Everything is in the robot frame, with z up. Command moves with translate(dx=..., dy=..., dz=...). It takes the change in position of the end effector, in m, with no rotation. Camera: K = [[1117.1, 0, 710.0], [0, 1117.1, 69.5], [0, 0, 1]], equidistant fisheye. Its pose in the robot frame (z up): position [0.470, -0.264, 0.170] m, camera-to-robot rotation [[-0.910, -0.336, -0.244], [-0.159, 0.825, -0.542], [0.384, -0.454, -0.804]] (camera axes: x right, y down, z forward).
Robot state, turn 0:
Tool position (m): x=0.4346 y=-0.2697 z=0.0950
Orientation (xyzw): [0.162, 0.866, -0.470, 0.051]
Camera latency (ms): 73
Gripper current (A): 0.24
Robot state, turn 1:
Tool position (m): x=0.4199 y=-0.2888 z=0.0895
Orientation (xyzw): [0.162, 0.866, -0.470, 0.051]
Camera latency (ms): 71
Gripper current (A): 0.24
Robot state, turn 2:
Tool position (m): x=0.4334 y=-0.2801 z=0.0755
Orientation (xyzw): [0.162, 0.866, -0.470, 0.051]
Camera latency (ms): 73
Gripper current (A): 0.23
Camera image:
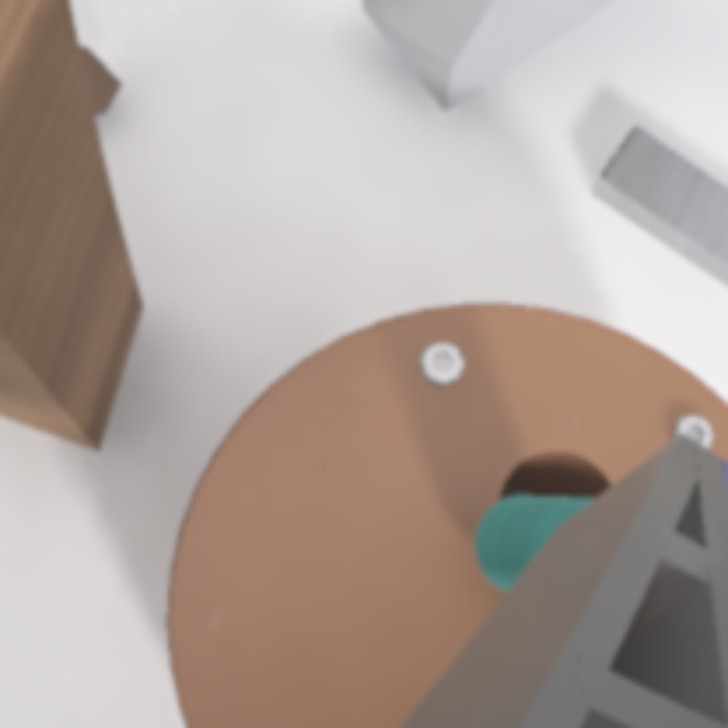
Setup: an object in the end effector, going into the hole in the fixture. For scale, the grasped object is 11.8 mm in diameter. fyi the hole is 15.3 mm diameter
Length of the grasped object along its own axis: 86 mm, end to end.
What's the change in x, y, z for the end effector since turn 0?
x=-0.0012 y=-0.0104 z=-0.0195
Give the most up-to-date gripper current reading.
0.23 A
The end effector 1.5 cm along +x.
translate(dx=0.0150, dy=0.0000, dz=0.0000)
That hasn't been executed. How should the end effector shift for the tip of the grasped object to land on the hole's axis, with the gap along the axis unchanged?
translate(dx=-0.0051, dy=-0.0057, dz=0.0000)
